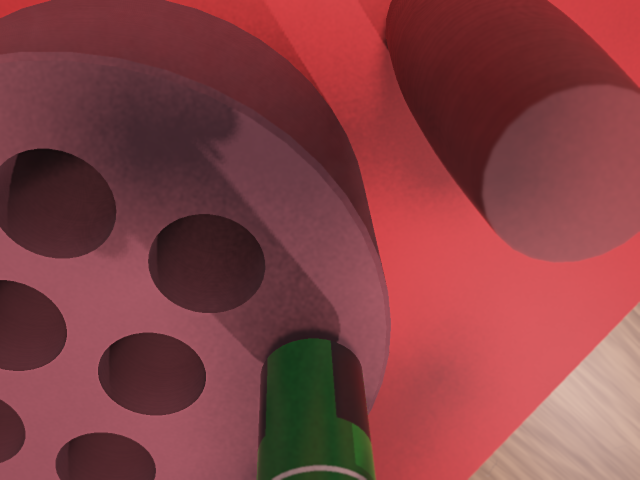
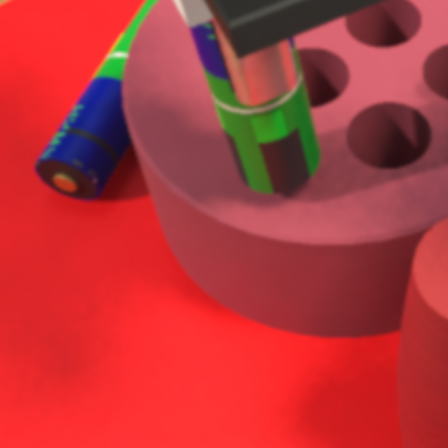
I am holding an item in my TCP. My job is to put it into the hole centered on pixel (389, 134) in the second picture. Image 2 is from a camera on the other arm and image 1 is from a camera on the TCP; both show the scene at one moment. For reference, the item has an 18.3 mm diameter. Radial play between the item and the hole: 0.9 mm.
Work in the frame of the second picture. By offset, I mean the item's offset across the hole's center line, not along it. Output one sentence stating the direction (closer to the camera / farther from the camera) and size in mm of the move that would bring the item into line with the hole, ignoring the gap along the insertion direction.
Move it 9.0 mm farther from the camera.
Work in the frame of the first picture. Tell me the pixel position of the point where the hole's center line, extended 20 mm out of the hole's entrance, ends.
(194, 336)
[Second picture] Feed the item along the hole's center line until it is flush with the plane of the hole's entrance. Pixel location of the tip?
(281, 176)
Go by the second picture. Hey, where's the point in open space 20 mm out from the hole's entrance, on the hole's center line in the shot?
(388, 78)
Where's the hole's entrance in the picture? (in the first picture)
(207, 265)
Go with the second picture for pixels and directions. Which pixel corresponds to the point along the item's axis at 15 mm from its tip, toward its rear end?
(266, 116)
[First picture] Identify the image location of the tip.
(311, 374)
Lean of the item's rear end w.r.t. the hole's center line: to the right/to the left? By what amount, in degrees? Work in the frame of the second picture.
Left, 5°
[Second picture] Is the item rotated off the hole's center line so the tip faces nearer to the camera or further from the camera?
Nearer
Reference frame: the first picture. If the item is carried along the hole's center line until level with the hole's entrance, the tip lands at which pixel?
(310, 353)
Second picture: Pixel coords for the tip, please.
(279, 160)
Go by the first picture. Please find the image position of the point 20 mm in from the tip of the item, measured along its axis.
(315, 467)
